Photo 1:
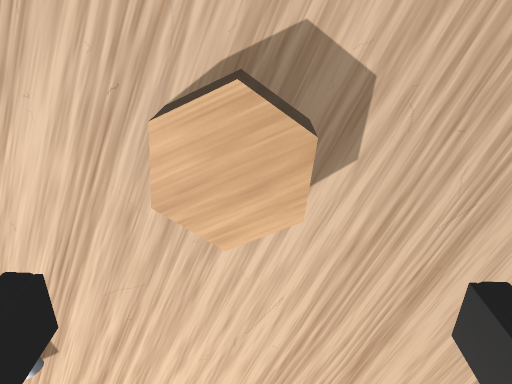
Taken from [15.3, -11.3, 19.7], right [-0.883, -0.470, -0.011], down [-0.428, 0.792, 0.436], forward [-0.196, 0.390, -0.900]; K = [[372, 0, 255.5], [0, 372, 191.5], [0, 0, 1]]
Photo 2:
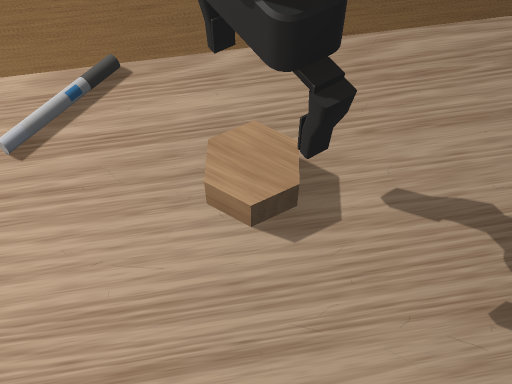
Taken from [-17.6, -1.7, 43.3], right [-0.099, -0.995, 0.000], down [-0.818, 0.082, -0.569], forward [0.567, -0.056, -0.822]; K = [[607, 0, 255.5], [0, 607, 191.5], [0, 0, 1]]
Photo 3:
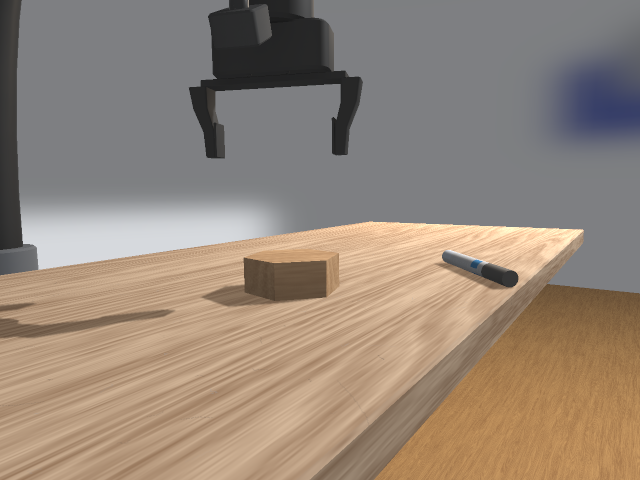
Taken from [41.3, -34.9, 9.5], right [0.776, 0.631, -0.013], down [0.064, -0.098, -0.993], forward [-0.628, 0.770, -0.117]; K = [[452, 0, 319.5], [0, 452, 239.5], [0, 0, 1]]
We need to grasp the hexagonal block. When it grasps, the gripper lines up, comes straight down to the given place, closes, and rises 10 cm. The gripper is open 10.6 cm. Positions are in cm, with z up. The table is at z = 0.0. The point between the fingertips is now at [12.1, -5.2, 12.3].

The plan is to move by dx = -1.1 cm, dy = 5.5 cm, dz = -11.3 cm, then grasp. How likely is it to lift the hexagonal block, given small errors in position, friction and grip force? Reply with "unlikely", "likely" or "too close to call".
unlikely

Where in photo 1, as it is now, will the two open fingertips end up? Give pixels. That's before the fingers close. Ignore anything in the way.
[142, 237] and [320, 241]

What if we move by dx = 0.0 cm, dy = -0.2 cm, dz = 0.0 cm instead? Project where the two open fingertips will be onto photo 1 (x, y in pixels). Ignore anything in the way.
[54, 295] and [463, 304]

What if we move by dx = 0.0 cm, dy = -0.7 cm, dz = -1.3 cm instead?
[80, 253] and [454, 260]

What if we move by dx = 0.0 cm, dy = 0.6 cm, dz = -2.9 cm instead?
[91, 252] and [405, 258]

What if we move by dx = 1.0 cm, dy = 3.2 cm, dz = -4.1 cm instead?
[56, 274] and [330, 279]
